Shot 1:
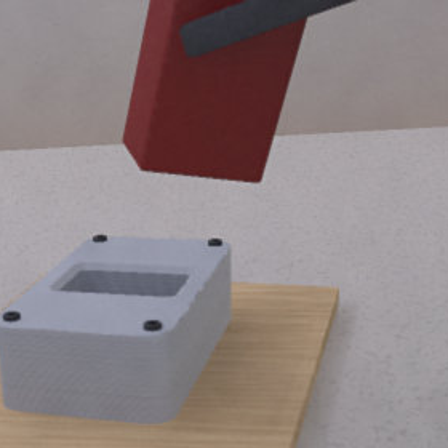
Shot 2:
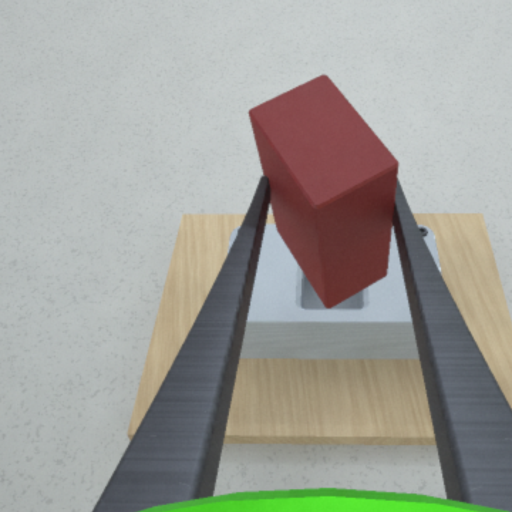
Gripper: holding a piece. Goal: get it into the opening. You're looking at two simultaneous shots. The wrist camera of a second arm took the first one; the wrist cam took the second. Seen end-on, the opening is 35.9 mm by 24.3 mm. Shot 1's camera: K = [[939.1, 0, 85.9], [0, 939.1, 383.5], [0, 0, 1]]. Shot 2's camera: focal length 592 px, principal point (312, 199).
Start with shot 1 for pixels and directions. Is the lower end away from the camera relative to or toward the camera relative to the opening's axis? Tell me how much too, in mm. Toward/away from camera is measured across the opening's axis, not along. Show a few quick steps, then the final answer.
Shot 1: lower end at (190, 163), opening at (123, 278)
Shot 2: lower end at (330, 251), opening at (332, 269)
Let g be the gap along the axis, d the offset away from shot 1's camera, and s the offset to the right in shot 1
s ≈ 20.2 mm
In shot 1 it looks 30.8 mm out along the axis: 0.95 g + 0.31 d - 0.01 s = 30.8
In shot 2 it looks -0.5 mm across the axis (right is positive): 0.96 d + 0.28 s = -0.5
Solving: g = 34.7 mm, d = -6.4 mm
Answer: Toward, 6.4 mm

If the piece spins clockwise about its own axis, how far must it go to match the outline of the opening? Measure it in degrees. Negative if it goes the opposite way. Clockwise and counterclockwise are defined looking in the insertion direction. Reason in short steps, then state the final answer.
Across its lower end, its midline runs from (132, 156) to (246, 169)
Matched to the opening, that would run from (133, 146) to (248, 179)
So it's rolled about 31° counterclockwise
Answer: 31

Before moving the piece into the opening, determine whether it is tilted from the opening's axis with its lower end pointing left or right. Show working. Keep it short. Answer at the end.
Lower end at (190, 163)
30 mm back along its center line: (216, 52)
If it were straight, that would be at (188, 48)
The difference has a component of 27.6 px right
At about 3.84 px/mm, that's 27.6 / 3.84 = 7.2 mm
Its rear end leans asin(7.2 / 30) = 14° that way, so its lower end points left
Answer: Left

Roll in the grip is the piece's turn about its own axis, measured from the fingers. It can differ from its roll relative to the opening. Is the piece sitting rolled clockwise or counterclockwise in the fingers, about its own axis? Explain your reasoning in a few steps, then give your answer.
Across its lower end, its midline runs from (132, 156) to (246, 169)
Square in the fingers, that would run from (133, 146) to (248, 179)
So it's rolled about 31° counterclockwise
Answer: Counterclockwise

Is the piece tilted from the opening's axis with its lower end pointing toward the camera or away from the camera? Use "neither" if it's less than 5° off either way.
Away
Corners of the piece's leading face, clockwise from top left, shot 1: (123, 143), (233, 155), (259, 183), (141, 171)
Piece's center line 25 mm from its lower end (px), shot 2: (327, 214)
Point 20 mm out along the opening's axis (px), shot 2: (332, 235)
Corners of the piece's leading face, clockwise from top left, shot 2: (278, 229), (332, 200), (386, 274), (328, 308)
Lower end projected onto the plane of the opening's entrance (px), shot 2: (330, 313)
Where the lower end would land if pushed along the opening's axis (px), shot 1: (192, 282)

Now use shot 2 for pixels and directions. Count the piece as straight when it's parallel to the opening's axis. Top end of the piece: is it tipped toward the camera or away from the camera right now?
toward

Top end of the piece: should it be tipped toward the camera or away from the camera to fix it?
away
